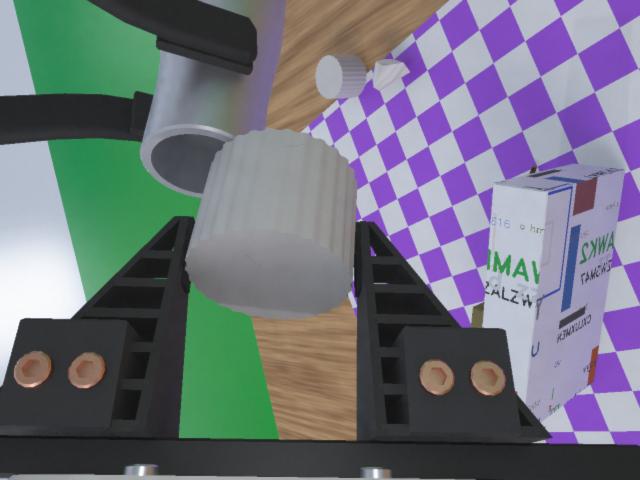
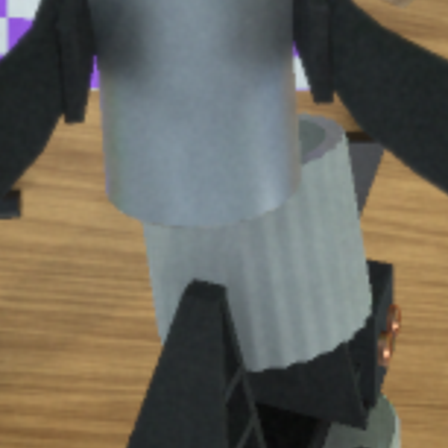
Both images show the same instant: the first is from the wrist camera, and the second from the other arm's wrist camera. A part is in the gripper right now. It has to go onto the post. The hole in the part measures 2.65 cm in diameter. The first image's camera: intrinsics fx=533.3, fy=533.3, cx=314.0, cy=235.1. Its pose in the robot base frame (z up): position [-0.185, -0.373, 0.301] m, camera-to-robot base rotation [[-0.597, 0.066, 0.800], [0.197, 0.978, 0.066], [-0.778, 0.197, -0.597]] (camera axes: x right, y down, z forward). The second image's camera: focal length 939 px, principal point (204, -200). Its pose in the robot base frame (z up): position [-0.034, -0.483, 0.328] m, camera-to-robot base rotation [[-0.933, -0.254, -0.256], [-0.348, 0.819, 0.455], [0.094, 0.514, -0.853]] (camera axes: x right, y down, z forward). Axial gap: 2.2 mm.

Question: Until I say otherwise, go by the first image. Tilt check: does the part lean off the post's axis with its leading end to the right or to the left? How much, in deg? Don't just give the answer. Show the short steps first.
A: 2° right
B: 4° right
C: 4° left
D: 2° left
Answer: Leading end at (283, 184)
20 mm back along its center line: (272, 259)
If it were straight, that would be at (277, 265)
The difference has a component of 6.8 px to the left
At about 5.01 px/mm, that's 6.8 / 5.01 = 1.4 mm
Its tail end leans asin(1.4 / 20) = 4° that way, so its leading end points to the right
=> B

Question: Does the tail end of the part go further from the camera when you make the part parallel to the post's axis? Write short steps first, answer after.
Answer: If it were straight, the part would be seen about 55° from end-on
It's seen about 48° from end-on
Its tail end leans 55 - 48 = 7° nearer to the camera, so its leading end points further from the camera
=> Yes
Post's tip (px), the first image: (201, 166)
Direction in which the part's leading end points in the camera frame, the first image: [0.08, -0.80, 0.60]
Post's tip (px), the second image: (204, 182)
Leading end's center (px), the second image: (239, 144)
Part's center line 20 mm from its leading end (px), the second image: (259, 278)
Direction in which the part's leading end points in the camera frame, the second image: [-0.15, -0.99, 0.07]
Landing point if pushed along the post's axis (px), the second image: (238, 130)
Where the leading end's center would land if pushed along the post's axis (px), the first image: (284, 176)

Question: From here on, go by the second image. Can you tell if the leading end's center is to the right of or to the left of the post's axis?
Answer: Right

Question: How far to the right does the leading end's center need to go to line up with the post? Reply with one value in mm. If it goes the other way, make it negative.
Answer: -5.3

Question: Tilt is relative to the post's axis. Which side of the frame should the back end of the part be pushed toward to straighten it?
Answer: Left

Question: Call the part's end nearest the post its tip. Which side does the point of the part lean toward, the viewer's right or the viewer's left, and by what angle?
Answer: The viewer's left, 5°
